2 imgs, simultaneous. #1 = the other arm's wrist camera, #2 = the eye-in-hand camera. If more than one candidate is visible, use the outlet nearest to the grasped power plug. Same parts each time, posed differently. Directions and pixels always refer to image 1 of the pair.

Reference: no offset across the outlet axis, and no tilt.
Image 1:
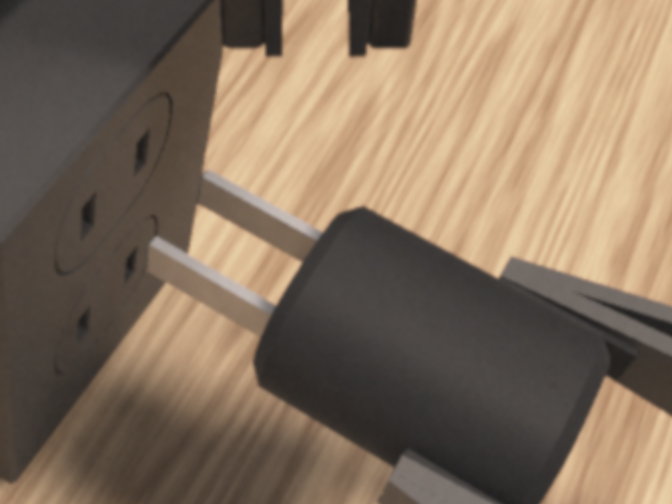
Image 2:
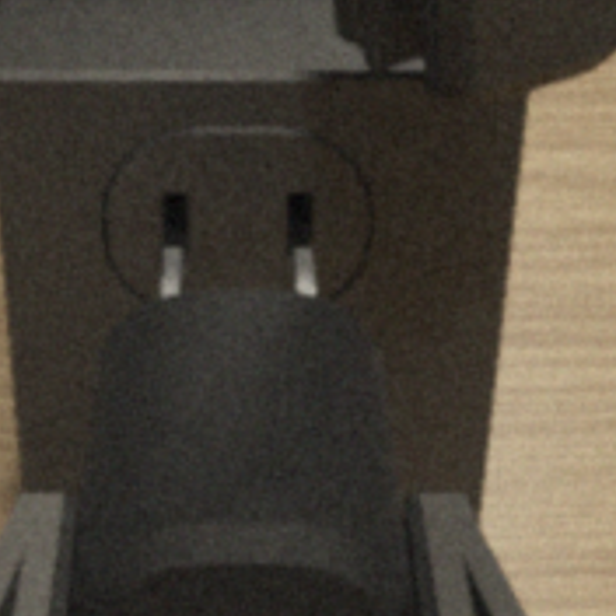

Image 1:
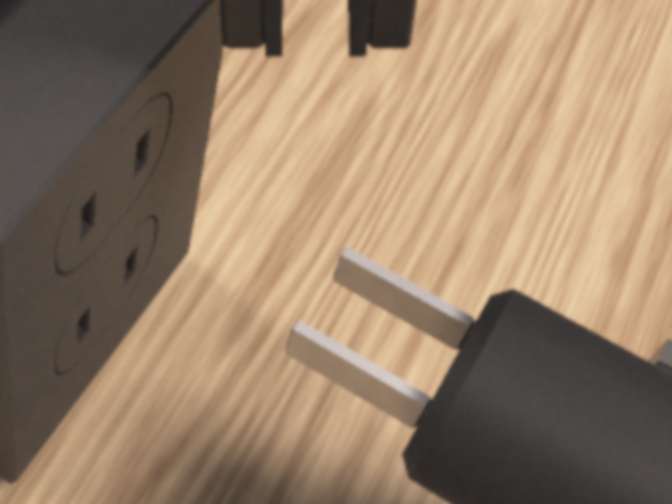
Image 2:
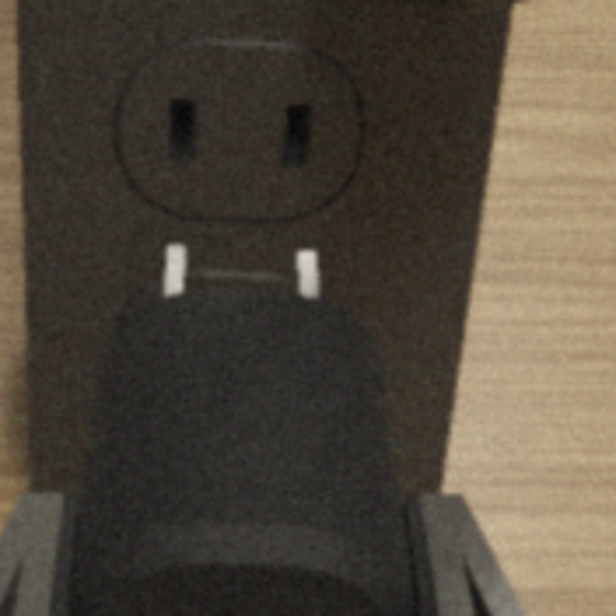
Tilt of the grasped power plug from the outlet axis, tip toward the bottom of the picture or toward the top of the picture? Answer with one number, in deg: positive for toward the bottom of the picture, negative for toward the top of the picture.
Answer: 0

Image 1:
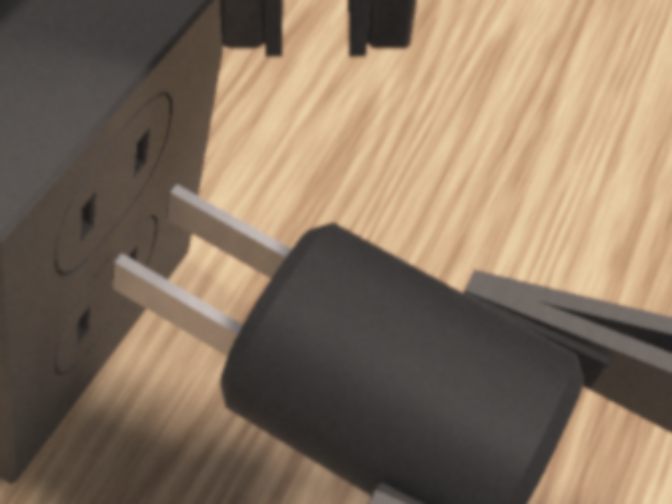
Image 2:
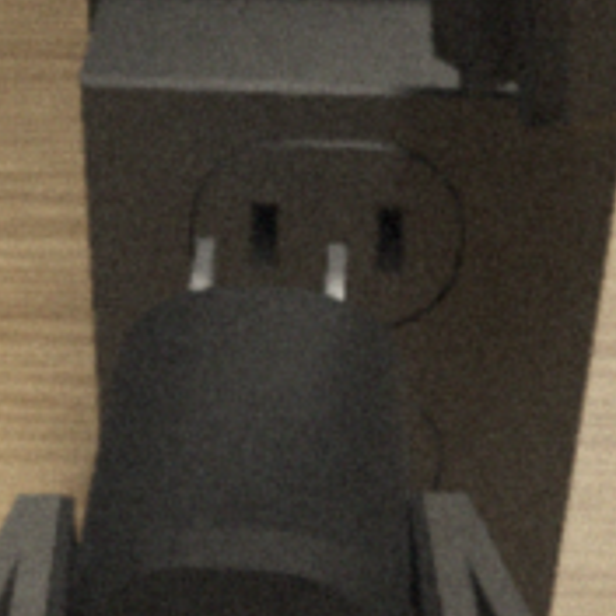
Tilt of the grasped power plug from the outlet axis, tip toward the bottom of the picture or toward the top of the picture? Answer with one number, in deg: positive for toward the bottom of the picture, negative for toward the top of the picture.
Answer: 0

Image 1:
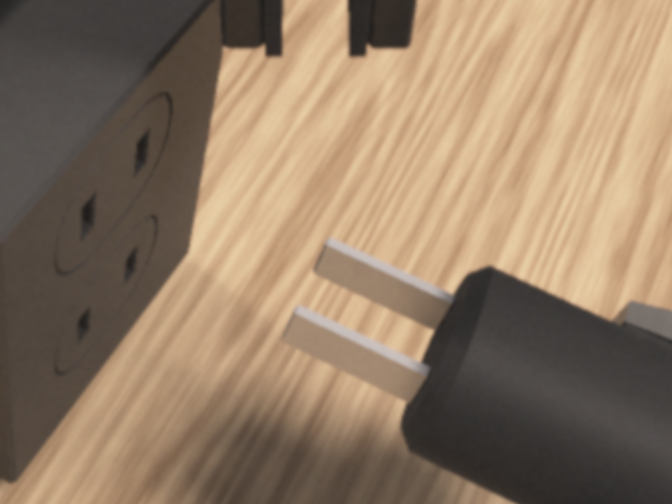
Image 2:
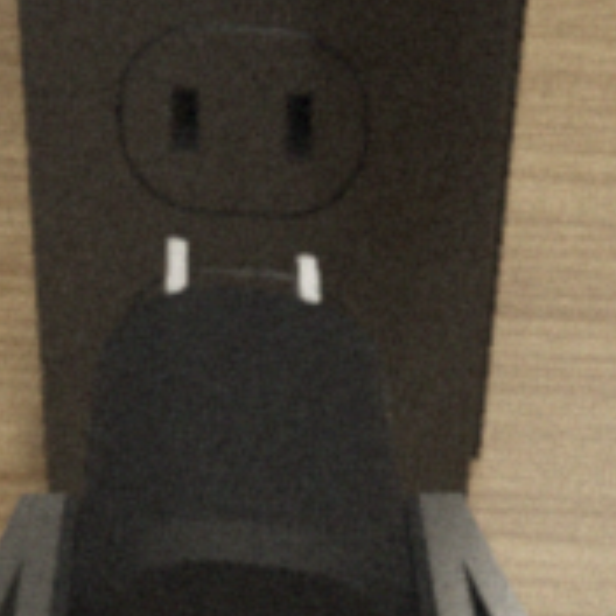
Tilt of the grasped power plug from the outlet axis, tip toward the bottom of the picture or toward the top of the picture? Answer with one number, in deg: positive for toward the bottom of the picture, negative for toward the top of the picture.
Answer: 4

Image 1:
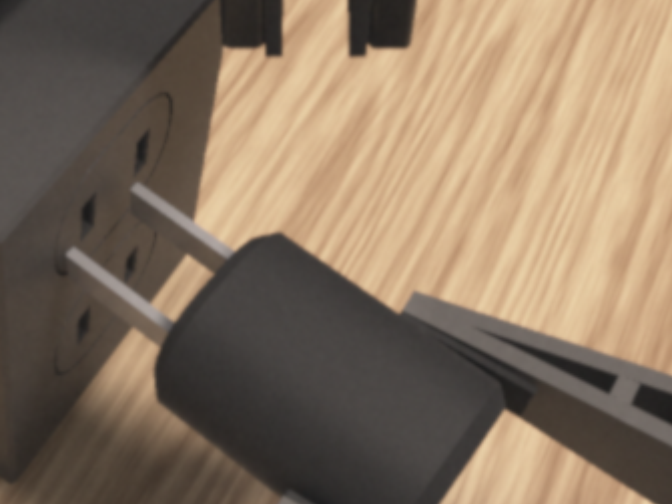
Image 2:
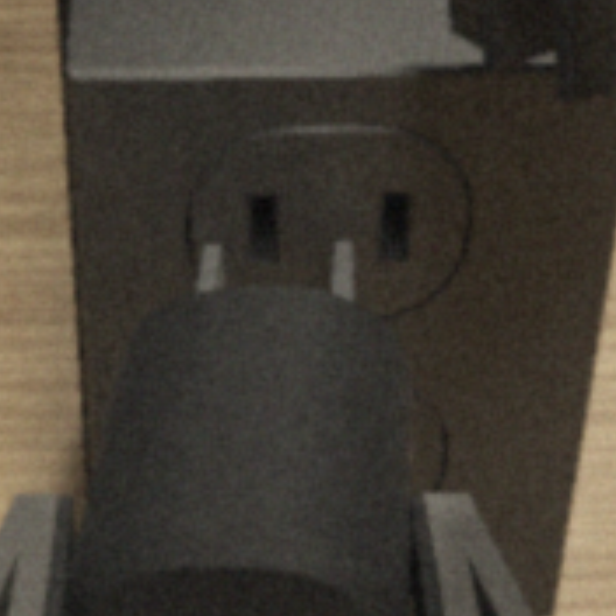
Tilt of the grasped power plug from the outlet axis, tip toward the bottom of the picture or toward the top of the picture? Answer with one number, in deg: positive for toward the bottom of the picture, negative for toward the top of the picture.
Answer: -6

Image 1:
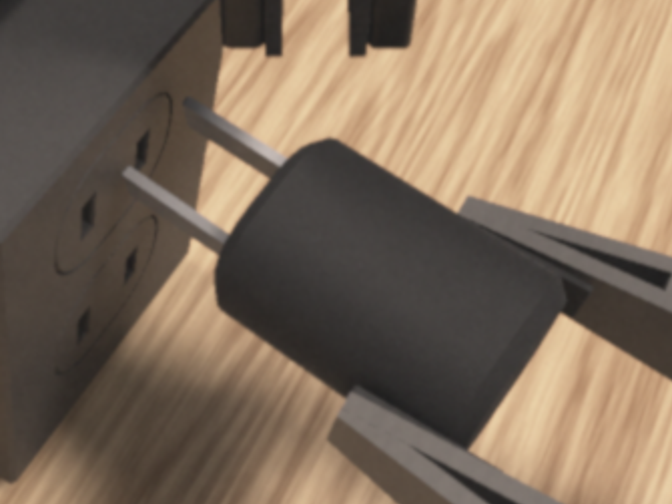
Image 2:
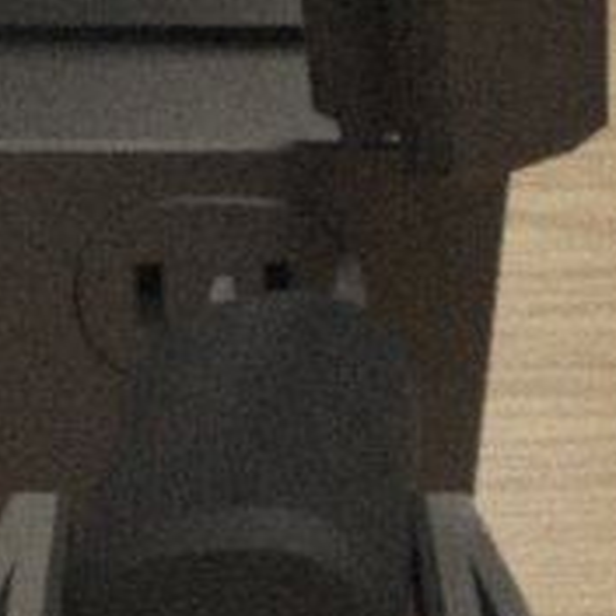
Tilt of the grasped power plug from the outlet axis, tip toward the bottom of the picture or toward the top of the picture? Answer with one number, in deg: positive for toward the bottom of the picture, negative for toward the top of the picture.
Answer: -4
